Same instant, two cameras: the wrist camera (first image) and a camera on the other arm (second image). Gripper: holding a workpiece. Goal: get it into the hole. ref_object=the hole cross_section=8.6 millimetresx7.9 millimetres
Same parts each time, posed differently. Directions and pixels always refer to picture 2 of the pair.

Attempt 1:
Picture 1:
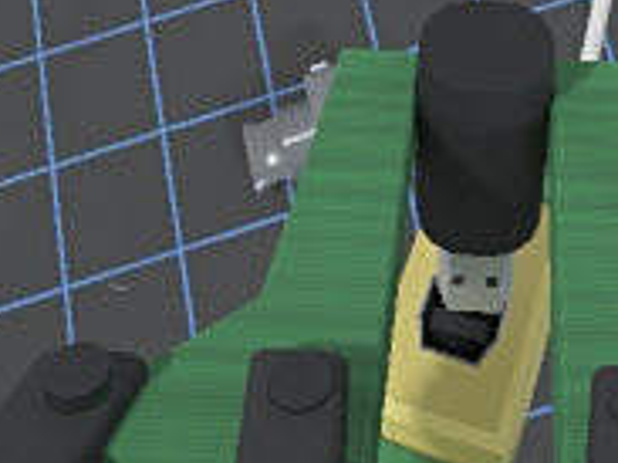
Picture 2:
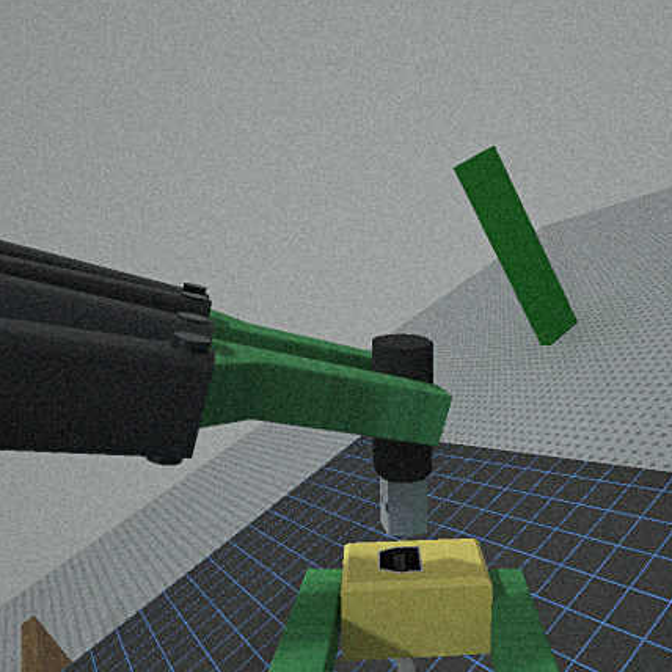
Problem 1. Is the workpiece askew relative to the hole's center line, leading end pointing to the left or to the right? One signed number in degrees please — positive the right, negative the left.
0
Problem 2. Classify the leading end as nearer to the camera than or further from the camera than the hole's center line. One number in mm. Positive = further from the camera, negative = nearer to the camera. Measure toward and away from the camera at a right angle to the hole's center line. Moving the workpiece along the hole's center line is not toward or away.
-1.3
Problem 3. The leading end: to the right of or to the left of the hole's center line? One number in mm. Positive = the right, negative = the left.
+0.5
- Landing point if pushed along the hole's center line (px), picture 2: (402, 562)

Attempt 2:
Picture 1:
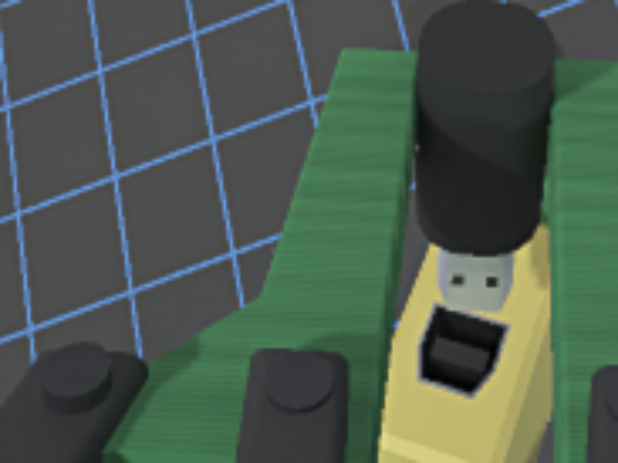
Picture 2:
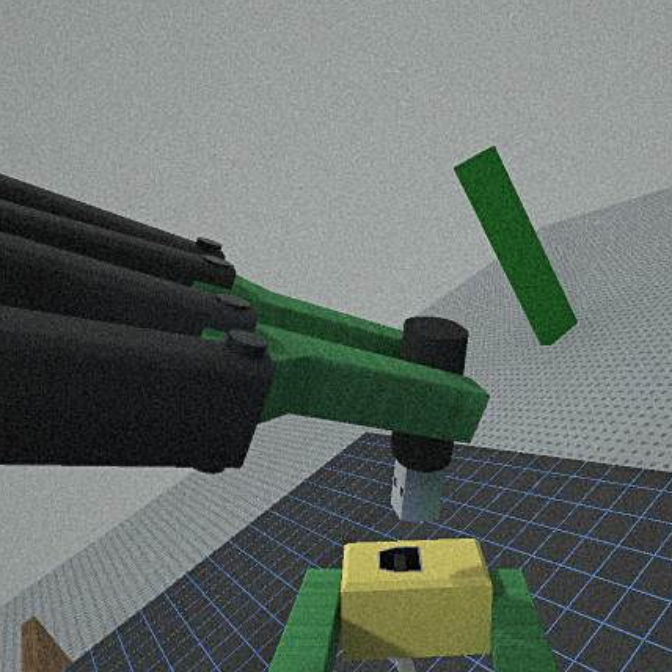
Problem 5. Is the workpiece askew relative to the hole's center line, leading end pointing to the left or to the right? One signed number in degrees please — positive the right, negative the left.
-6
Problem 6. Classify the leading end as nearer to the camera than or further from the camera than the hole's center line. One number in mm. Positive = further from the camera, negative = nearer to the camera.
-2.4
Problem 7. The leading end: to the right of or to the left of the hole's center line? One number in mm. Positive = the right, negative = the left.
+2.6
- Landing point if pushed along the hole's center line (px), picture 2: (413, 565)

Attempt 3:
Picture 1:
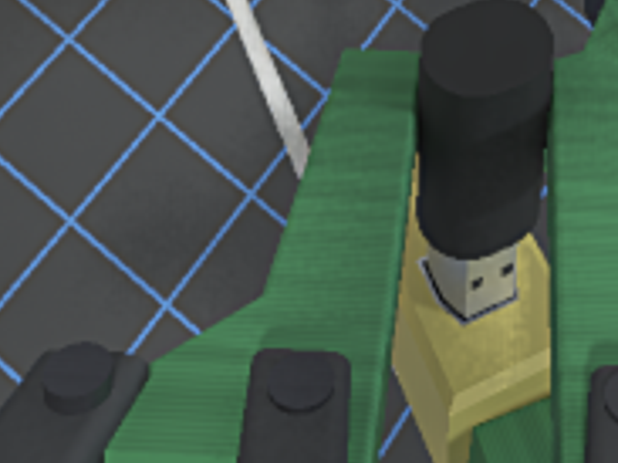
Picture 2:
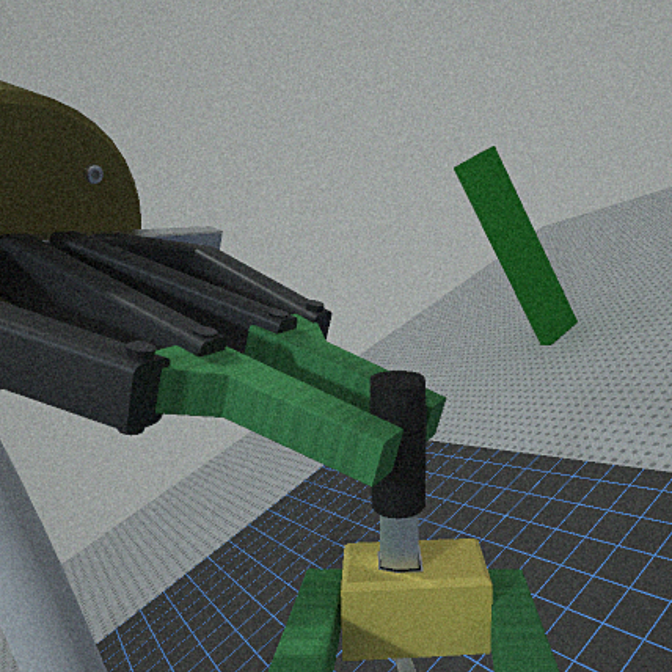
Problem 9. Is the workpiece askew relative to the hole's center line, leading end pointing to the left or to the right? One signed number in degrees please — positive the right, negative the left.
0
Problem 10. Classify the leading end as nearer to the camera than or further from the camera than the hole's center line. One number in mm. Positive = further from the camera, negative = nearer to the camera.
-0.1
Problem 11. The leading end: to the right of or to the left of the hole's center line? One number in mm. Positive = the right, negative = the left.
-0.2
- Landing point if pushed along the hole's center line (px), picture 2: (398, 559)

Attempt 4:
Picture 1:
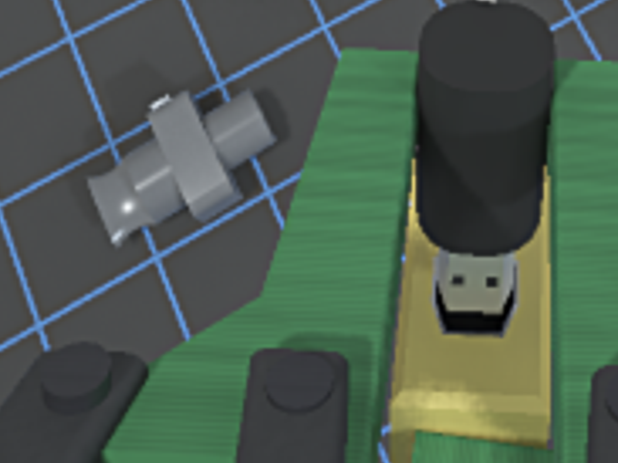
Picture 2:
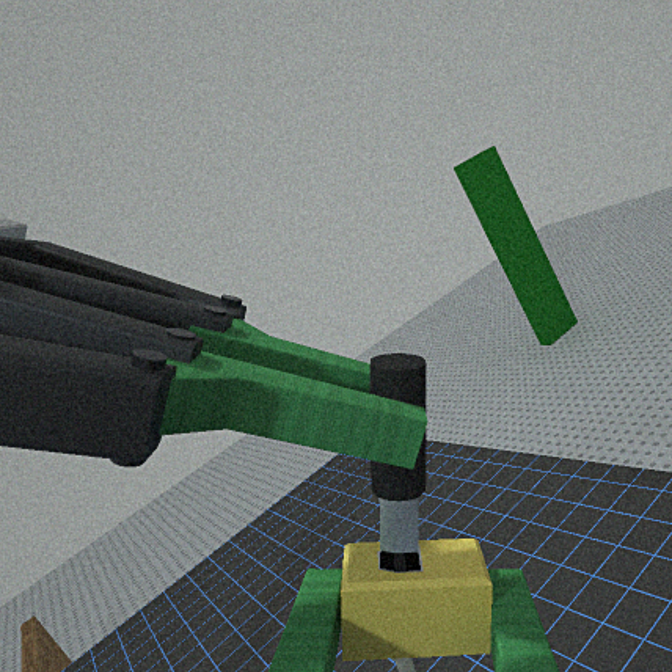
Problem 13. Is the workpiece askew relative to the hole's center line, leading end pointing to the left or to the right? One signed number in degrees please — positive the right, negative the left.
0
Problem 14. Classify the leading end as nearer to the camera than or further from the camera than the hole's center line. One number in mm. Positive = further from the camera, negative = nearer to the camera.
0.0
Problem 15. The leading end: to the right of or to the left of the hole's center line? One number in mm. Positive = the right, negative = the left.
-0.3
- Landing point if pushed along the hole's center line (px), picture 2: (398, 559)

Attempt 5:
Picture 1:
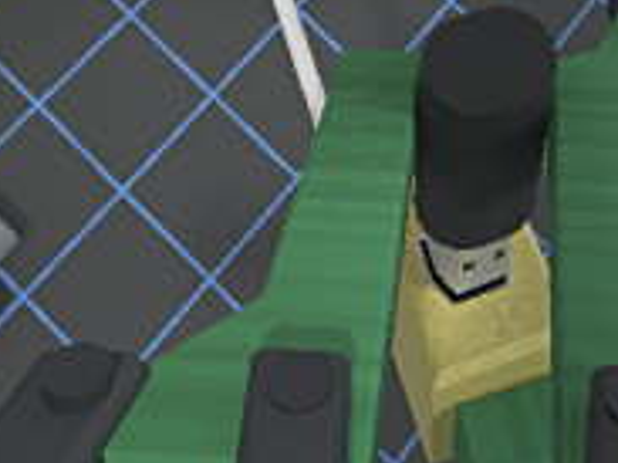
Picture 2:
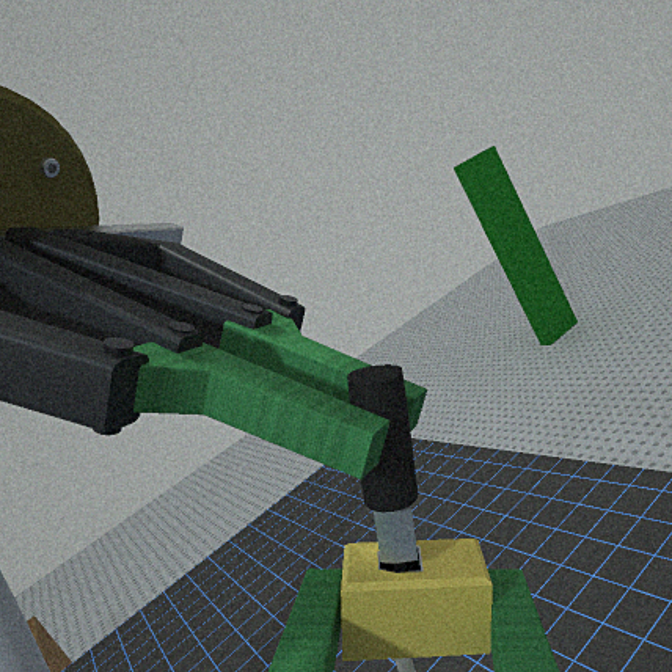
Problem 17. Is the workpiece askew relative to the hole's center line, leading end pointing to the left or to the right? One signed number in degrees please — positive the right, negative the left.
+7
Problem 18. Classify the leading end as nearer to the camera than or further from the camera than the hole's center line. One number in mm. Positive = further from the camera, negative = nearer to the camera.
-0.1
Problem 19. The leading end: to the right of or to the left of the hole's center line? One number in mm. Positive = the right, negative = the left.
-0.3
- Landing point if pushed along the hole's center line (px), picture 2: (398, 559)
